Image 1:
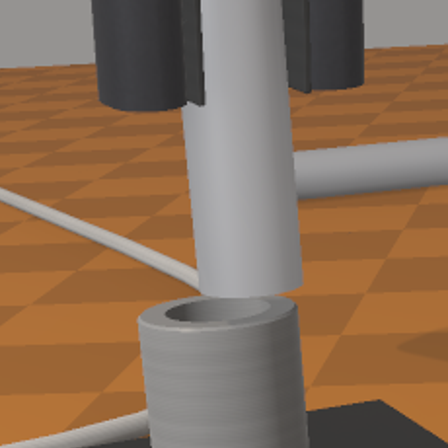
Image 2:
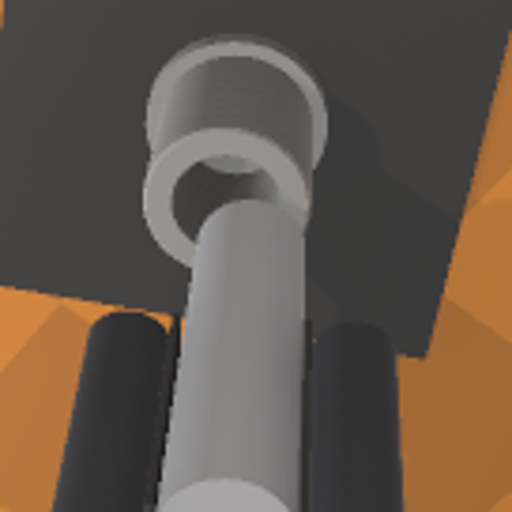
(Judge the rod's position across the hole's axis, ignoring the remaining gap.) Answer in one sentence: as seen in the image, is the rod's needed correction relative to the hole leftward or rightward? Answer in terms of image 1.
Its needed correction is leftward.
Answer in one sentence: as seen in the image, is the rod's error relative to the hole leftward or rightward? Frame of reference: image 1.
Its error is rightward.
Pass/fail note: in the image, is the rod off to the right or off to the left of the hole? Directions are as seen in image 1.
Off to the right
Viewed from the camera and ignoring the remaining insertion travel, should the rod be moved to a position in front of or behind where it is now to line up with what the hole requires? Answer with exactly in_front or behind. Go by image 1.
behind
